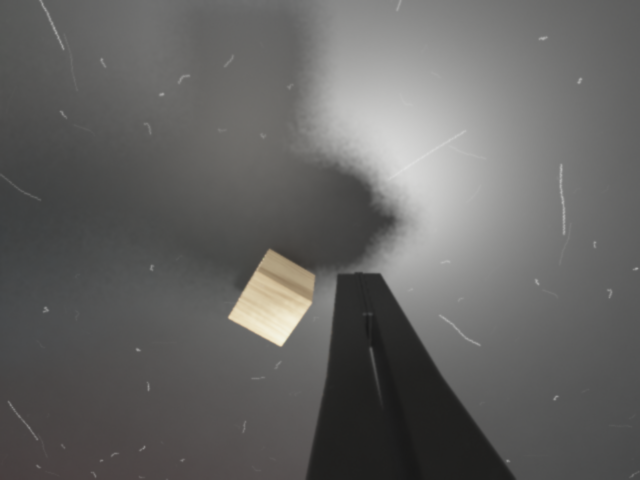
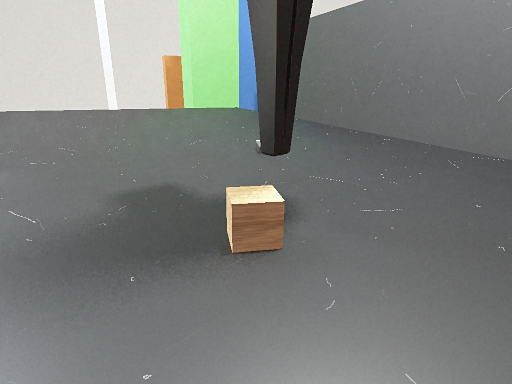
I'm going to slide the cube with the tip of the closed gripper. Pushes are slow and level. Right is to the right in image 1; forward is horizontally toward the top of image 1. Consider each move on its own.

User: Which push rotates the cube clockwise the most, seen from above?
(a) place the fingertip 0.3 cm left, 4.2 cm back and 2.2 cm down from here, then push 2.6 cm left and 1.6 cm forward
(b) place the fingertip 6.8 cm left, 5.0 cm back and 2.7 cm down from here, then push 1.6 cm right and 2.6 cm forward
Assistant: (b)

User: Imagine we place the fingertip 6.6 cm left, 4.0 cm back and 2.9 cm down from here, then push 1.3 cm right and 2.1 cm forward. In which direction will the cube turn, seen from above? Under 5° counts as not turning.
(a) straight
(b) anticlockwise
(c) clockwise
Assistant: c

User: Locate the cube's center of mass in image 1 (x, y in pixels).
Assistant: (274, 295)

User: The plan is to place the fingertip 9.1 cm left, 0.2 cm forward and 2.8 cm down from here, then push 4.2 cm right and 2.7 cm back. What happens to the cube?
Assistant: It slides, and turns counterclockwise by about 35° (seen from above).

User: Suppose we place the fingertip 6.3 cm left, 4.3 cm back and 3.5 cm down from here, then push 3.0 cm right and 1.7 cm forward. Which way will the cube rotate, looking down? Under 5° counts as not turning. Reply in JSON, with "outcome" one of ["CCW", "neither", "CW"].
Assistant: {"outcome": "CCW"}

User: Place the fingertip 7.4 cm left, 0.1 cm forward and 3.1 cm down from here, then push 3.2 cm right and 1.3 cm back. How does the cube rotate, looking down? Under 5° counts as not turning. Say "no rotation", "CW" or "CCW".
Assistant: CW

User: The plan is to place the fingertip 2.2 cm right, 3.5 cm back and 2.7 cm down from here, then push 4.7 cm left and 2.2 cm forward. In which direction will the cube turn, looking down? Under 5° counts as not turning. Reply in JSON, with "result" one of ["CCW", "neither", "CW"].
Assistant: {"result": "CCW"}

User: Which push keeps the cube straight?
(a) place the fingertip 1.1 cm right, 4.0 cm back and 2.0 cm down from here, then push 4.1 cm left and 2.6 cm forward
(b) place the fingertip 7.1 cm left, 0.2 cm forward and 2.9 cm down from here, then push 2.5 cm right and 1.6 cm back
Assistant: (b)

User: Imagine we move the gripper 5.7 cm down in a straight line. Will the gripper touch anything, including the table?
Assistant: Yes
